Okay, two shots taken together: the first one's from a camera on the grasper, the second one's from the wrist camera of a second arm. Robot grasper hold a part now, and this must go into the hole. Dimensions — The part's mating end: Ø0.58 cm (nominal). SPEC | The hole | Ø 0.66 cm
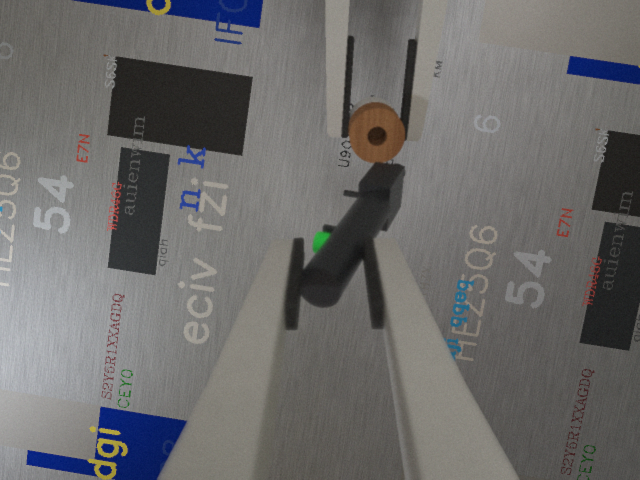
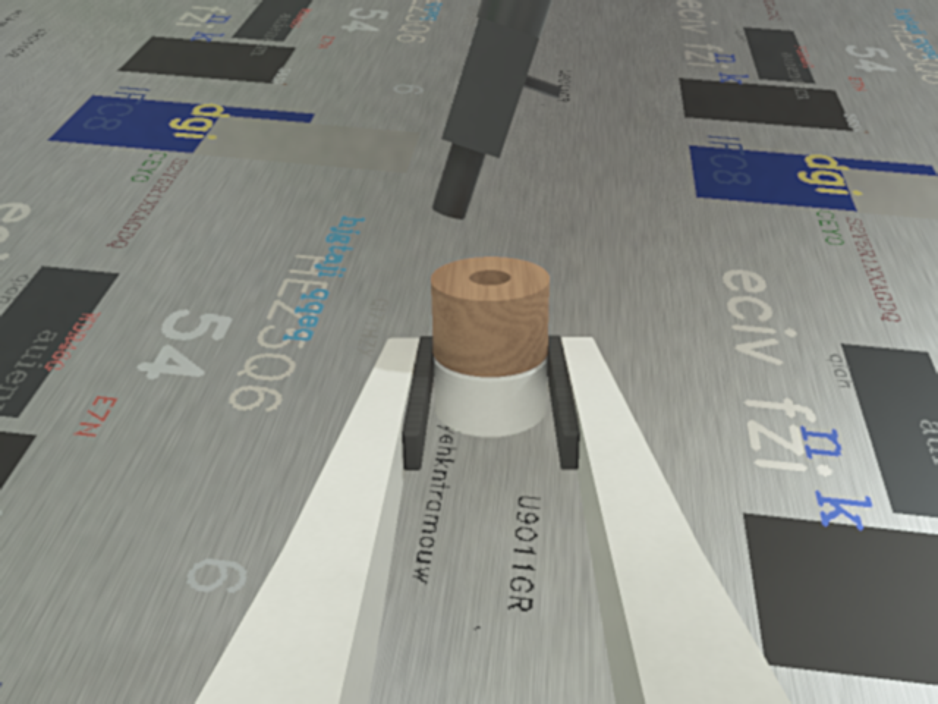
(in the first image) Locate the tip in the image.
[397, 171]
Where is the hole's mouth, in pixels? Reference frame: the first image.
[377, 136]
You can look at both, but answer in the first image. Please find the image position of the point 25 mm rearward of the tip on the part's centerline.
[377, 200]
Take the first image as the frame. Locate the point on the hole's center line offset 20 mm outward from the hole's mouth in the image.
[382, 150]
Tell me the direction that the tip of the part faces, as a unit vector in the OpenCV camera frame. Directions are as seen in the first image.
[0.33, -0.44, 0.83]
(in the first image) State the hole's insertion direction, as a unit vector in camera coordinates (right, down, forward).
[0.01, -0.38, 0.93]
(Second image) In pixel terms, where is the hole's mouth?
[490, 277]
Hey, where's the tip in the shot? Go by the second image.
[448, 213]
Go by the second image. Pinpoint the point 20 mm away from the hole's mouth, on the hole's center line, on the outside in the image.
[489, 149]
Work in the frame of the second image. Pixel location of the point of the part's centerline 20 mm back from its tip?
[487, 91]
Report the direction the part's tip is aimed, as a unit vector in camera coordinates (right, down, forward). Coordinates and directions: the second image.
[-0.31, 0.89, 0.32]
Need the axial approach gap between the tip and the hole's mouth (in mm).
7.3
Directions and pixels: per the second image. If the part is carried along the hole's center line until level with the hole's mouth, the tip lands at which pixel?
[449, 256]
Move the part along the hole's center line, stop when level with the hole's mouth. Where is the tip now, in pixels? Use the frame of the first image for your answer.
[394, 165]
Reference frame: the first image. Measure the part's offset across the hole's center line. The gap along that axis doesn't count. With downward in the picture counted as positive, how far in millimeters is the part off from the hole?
+10.0 mm
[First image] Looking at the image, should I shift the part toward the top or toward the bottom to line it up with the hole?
Shift it toward the top of the image.
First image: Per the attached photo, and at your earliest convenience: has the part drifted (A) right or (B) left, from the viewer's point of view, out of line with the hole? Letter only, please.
A
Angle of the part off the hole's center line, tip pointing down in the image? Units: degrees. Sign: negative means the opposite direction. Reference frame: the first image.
-5
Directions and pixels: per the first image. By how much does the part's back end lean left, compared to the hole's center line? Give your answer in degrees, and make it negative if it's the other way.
19
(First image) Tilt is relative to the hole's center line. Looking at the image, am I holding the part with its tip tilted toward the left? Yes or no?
No
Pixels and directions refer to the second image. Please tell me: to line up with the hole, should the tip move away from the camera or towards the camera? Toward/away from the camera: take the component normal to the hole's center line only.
towards
